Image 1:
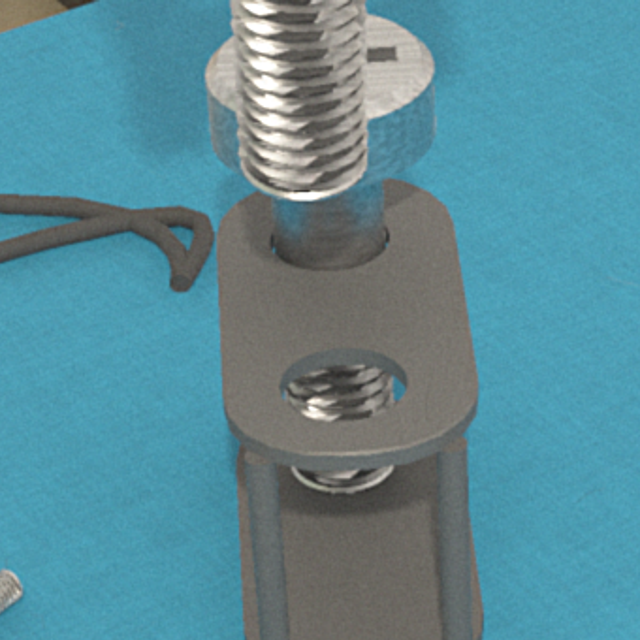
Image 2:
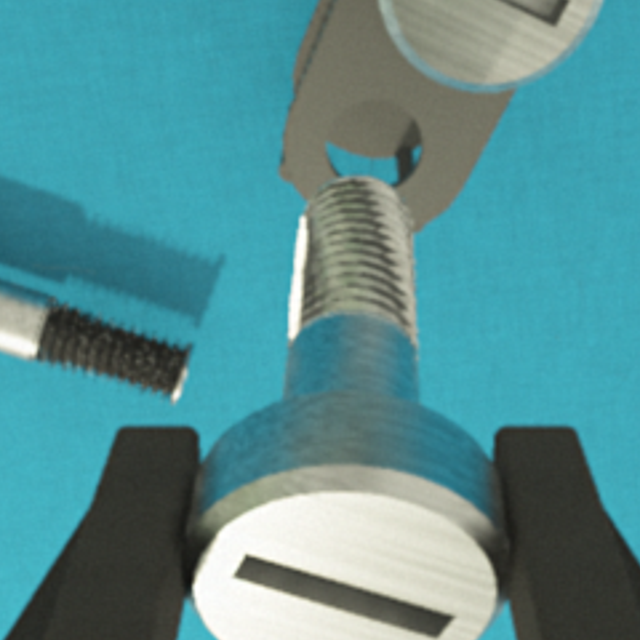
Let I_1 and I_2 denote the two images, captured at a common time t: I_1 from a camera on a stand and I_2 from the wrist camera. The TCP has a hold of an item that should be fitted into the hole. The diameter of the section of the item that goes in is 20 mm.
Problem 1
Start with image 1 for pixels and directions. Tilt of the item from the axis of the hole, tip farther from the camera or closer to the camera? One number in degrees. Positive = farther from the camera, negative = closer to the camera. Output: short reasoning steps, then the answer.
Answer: If it were straight, the item would be seen about 60° from end-on
It's seen about 53° from end-on
Its back end leans 60 - 53 = 7° closer to the camera, so its tip points farther from the camera
Final answer: 7

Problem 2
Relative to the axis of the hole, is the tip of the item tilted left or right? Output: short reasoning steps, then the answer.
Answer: Tip at (304, 165)
20 mm back along its center line: (300, 55)
If it were straight, that would be at (296, 47)
The difference has a component of 3.6 px right
At about 6.77 px/mm, that's 3.6 / 6.77 = 0.5 mm
Its back end leans asin(0.5 / 20) = 1° that way, so its tip points left
Final answer: Left

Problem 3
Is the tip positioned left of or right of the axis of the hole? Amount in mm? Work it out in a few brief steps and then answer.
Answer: Tip at (304, 165), hole at (343, 383)
Gap along the axis ≈ 41.2 mm
Pushed straight in, it lands at (318, 389)
Its miss has a component of 25.5 px left
Scale that way ≈ 6.18 px/mm
Offset = 25.5 / 6.18 = 4.1 mm
Final answer: Left, 4.1 mm

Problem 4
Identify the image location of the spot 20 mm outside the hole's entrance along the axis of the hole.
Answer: (337, 278)

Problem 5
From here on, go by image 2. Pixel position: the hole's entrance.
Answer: (374, 147)

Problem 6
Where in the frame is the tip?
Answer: (356, 222)

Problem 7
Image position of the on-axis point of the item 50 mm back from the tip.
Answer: (351, 405)

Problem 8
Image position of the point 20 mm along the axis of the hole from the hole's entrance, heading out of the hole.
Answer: (376, 182)

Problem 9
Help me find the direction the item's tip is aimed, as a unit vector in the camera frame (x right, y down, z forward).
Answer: [0.02, -0.63, 0.78]

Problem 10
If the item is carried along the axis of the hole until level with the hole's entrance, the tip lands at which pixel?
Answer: (355, 143)

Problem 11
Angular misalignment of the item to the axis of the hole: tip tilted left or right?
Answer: Right

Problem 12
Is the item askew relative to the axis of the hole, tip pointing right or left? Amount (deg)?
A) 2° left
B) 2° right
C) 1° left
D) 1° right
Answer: B
